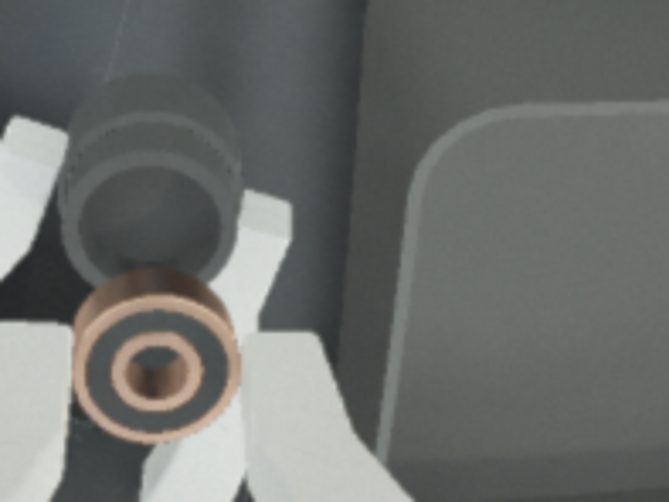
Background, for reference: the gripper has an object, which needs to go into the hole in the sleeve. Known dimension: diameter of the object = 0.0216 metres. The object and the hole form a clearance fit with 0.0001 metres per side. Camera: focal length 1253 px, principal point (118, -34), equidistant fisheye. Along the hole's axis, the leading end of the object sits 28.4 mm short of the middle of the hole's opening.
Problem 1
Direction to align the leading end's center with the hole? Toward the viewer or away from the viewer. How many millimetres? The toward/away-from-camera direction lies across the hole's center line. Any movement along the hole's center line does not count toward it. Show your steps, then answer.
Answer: Leading end at (153, 341), hole at (150, 229)
Gap along the axis ≈ 28.4 mm
Pushed straight in, it lands at (154, 236)
Its miss has a component of 7.0 px away from the viewer
Scale that way ≈ 5.67 px/mm
Offset = 7.0 / 5.67 = 1.2 mm
So: 1.2 mm toward
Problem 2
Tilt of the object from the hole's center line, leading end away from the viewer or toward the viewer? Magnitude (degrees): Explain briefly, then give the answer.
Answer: Leading end at (153, 341)
10 mm back along its center line: (157, 378)
If it were straight, that would be at (153, 385)
The difference has a component of 7.4 px toward the viewer
At about 6.31 px/mm, that's 7.4 / 6.31 = 1.2 mm
Its tail end leans asin(1.2 / 10) = 7° that way, so its leading end points away from the viewer
So: 7 degrees away
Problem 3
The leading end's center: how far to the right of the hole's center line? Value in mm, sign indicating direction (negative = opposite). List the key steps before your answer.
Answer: Leading end at (153, 341), hole at (150, 229)
Gap along the axis ≈ 28.4 mm
Pushed straight in, it lands at (154, 236)
Its miss has a component of 4.0 px to the right
Scale that way ≈ 6.58 px/mm
Offset = 4.0 / 6.58 = 0.6 mm
So: 0.6
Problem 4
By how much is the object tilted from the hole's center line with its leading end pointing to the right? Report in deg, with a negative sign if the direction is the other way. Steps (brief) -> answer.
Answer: Leading end at (153, 341)
10 mm back along its center line: (157, 378)
If it were straight, that would be at (153, 385)
The difference has a component of 4.3 px to the right
At about 7.99 px/mm, that's 4.3 / 7.99 = 0.5 mm
Its tail end leans asin(0.5 / 10) = 3° that way, so its leading end points to the left
So: -3
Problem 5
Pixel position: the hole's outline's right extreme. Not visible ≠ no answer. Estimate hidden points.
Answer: (221, 229)
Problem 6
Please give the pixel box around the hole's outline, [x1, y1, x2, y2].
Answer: [78, 166, 221, 289]
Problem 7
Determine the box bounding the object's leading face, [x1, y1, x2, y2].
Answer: [72, 268, 234, 410]
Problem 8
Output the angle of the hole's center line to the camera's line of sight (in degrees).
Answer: 29
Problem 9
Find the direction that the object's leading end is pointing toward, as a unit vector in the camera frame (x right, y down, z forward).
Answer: [-0.03, -0.18, 0.98]
